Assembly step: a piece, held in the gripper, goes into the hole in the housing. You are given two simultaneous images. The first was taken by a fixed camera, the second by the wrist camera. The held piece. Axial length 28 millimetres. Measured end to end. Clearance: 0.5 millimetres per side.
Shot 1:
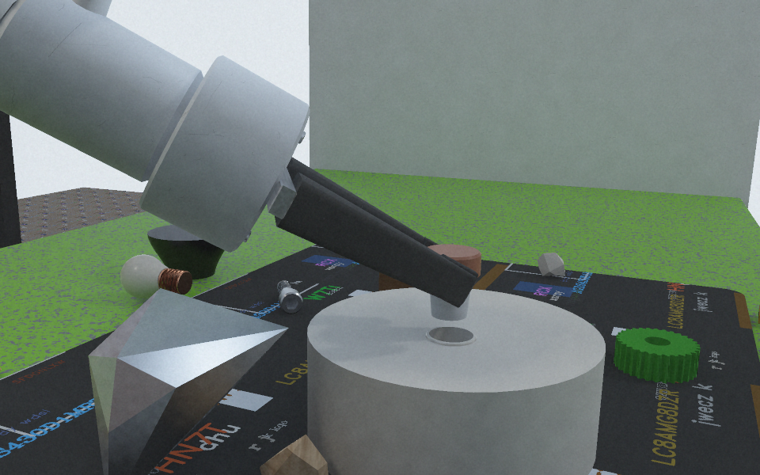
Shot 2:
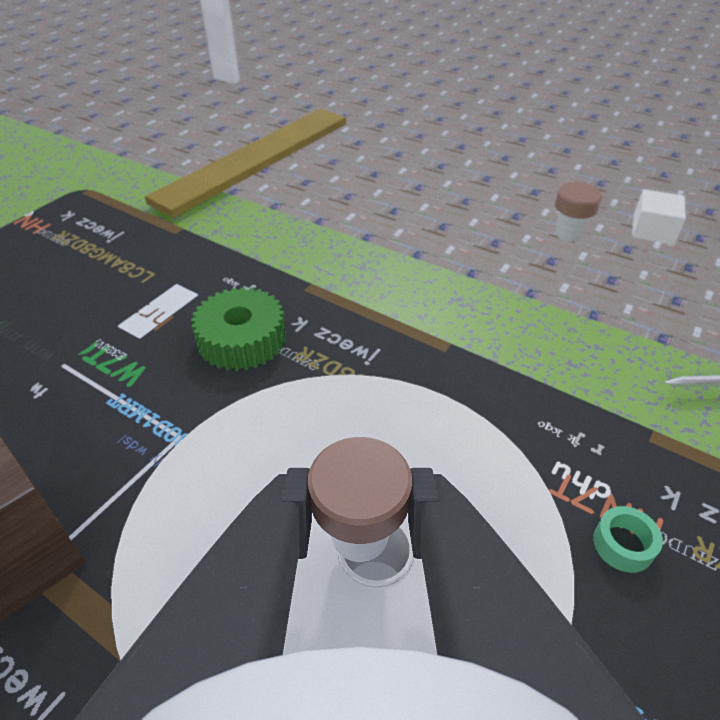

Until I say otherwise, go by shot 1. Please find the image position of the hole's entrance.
(451, 334)
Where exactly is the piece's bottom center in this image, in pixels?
(449, 314)
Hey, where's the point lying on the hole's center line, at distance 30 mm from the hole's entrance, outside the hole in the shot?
(454, 266)
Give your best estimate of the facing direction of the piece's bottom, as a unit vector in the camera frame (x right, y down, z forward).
[-0.02, 0.98, 0.22]
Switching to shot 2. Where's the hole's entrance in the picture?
(376, 548)
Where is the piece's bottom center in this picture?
(359, 535)
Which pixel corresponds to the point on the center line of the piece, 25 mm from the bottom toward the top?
(359, 484)
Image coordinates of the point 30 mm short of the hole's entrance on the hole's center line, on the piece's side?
(378, 489)
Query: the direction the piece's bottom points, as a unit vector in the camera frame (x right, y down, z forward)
[0.00, 0.70, 0.71]
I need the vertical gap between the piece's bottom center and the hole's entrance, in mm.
7.2 mm
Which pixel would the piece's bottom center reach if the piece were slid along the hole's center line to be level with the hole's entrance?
(359, 547)
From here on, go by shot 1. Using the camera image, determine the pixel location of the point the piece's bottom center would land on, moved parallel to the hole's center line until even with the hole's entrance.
(448, 330)
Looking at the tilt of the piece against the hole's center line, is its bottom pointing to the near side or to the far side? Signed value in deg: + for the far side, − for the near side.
0
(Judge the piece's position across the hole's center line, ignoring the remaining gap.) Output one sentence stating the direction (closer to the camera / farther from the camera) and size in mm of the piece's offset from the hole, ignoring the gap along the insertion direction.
The piece is 4.4 mm farther from the camera.
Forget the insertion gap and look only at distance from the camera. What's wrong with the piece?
Too far from the camera.
